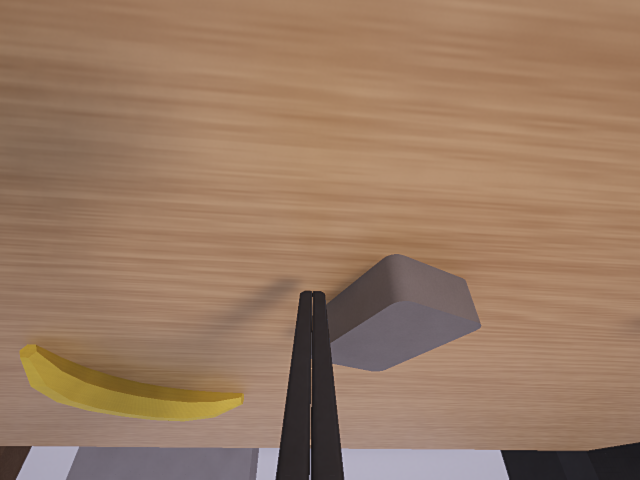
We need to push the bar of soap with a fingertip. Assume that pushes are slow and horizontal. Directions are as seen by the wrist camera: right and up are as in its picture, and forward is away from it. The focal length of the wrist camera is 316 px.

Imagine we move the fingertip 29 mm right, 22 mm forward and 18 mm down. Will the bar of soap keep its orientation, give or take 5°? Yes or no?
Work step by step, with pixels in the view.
The push goes from (312, 294) to (369, 321).
In the view, it goes mostly right.
The center of mass is at (384, 322). Projected to the push's height, it's at (385, 327).
The push's line passes through the center of mass.
Pushing right, through the center of mass, slides it with almost no turn.
Answer: Yes

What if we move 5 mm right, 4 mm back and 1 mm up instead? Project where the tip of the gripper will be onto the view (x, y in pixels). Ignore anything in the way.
(324, 293)

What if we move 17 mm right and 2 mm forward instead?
(349, 293)
